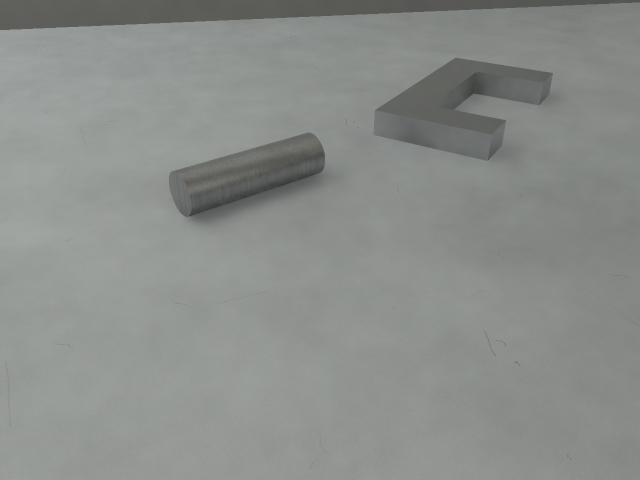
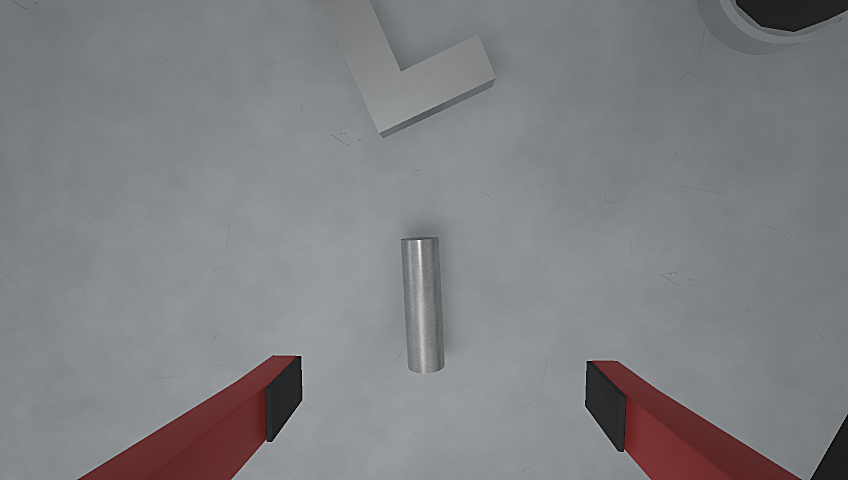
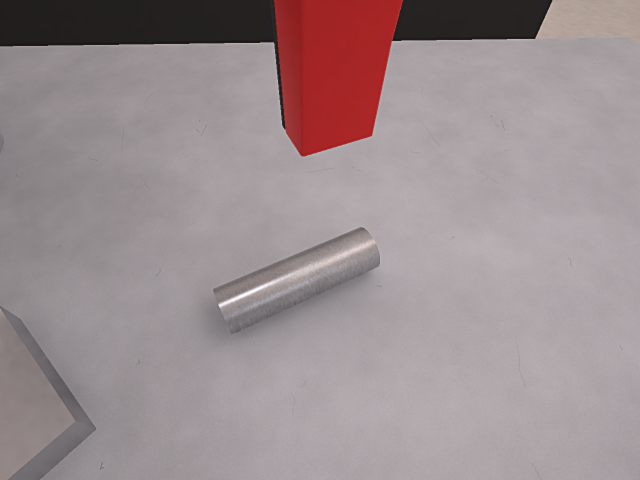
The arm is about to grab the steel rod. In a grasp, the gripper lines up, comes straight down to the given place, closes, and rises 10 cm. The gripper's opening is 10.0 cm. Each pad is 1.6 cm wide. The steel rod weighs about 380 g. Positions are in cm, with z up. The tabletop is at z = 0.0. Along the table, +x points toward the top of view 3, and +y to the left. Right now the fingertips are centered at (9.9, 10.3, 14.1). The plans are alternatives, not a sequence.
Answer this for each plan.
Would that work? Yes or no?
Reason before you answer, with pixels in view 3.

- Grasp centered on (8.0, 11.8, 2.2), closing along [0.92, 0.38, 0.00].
Open fingertips: (228, 217) and (282, 373)
Their height above the table: 2.2 cm
Way in: clear.
The fingers overlap it by 0.4 cm from their tips.
They meet a corner or a slope.
That's too steep for friction to hold.
Answer: No

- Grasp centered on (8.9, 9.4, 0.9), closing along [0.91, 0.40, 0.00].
Open fingertips: (270, 219) and (336, 360)
Their height above the table: 0.9 cm
Way in: clear.
The fingers overlap it by 1.7 cm from their tips.
Width at the pads: 2.6 cm
Once gripped, the pads press on it head-on.
Weight: about 380 g
Center of mass: (299, 277), 0.0 cm horizontally from the middle of where it's gripped
The pads can hold that.
Answer: Yes

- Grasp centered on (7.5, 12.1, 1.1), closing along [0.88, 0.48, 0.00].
Open fingertips: (216, 238) and (287, 385)
Their height above the table: 1.1 cm
Way in: clear.
The fingers overlap it by 1.5 cm from their tips.
Width at the pads: 2.6 cm
Once gripped, the pads press on it head-on.
Weight: about 380 g
Center of mass: (299, 277), 3.1 cm horizontally from the middle of where it's gripped
The pads can hold that.
Answer: Yes

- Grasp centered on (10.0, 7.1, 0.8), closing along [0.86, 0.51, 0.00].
Open fingertips: (297, 211) and (388, 335)
Their height above the table: 0.8 cm
Way in: clear.
The fingers overlap it by 1.8 cm from their tips.
Width at the pads: 2.6 cm
Once gripped, the pads press on it head-on.
Weight: about 380 g
Center of mass: (299, 277), 2.4 cm horizontally from the middle of where it's gripped
The pads can hold that.
Answer: Yes

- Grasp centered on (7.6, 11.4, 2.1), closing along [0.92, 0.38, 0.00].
Open fingertips: (234, 223) and (290, 381)
Their height above the table: 2.1 cm
Way in: clear.
The fingers overlap it by 0.5 cm from their tips.
They meet a corner or a slope.
That's too steep for friction to hold.
Answer: No

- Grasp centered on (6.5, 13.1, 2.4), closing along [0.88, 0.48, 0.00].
Open fingertips: (193, 238) and (262, 400)
Their height above the table: 2.4 cm
Way in: clear.
The fingers overlap it by 0.3 cm from their tips.
They meet a corner or a slope.
That's too steep for friction to hold.
Answer: No

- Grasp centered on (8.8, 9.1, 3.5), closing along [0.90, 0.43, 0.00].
Open fingertips: (267, 193) and (347, 341)
Their height above the table: 3.5 cm
Way in: clear.
Between the pads: nothing. They close 0.9 cm short of it.
Answer: No

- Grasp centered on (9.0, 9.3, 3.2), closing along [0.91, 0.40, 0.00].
Open fingertips: (268, 194) and (340, 341)
Their height above the table: 3.2 cm
Way in: clear.
Between the pads: nothing. They close 0.5 cm short of it.
Answer: No
